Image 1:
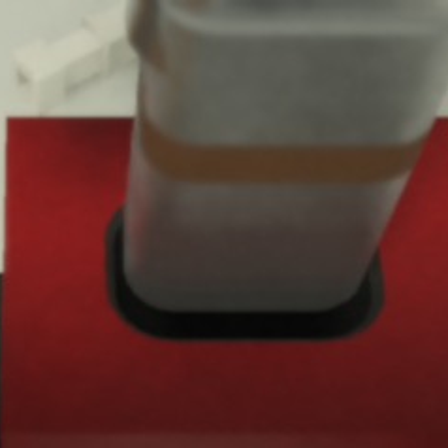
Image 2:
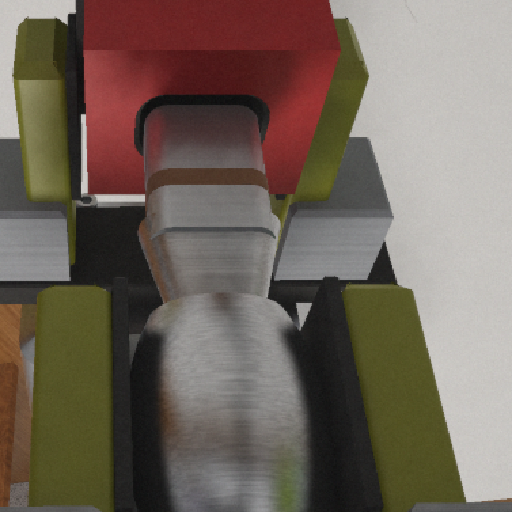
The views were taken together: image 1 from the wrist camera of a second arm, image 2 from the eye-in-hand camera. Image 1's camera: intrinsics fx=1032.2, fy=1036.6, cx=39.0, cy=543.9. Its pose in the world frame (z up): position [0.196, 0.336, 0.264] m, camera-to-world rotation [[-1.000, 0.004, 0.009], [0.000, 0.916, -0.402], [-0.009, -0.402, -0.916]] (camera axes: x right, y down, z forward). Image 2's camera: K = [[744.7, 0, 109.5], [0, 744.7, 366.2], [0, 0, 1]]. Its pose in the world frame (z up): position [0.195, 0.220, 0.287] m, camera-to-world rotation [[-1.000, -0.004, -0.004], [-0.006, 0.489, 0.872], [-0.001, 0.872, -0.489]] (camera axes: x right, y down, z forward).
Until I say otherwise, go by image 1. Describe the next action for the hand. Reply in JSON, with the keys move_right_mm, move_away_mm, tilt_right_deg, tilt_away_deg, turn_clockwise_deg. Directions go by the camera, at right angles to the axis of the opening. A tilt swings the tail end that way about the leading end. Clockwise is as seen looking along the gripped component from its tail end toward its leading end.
{"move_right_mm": 0.4, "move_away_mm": -0.2, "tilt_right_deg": 0, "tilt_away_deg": 0, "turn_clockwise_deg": 0}
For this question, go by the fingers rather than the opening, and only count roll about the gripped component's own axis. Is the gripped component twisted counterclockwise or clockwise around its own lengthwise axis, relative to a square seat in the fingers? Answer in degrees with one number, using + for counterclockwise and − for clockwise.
0
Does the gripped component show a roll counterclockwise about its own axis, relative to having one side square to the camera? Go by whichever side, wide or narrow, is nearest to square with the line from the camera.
Yes
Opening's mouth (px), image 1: [242, 263]
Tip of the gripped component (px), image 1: [238, 255]
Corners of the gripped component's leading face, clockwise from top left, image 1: [126, 202], [340, 202], [357, 311], [131, 310]
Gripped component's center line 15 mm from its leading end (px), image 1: [290, 63]
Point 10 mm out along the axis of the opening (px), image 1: [274, 147]
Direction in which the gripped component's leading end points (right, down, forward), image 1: [0.00, 0.40, 0.92]
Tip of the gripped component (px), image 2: [199, 130]
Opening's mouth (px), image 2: [200, 130]
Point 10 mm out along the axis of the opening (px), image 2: [206, 185]
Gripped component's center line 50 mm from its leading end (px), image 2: [232, 479]
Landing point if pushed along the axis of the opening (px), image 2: [198, 128]
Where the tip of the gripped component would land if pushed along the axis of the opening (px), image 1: [237, 259]
